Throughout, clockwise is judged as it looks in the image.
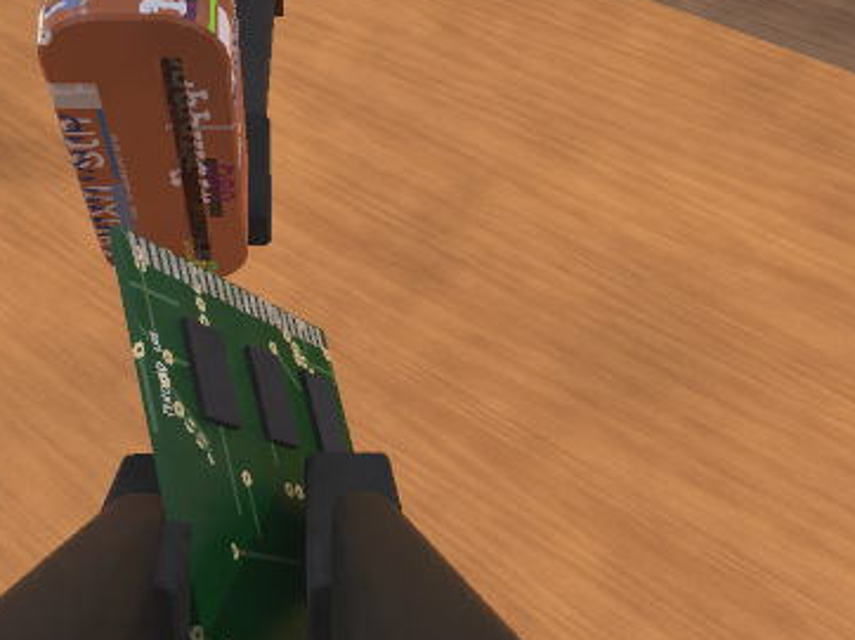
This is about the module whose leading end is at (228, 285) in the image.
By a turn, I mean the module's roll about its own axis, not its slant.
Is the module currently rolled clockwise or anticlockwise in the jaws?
Anticlockwise
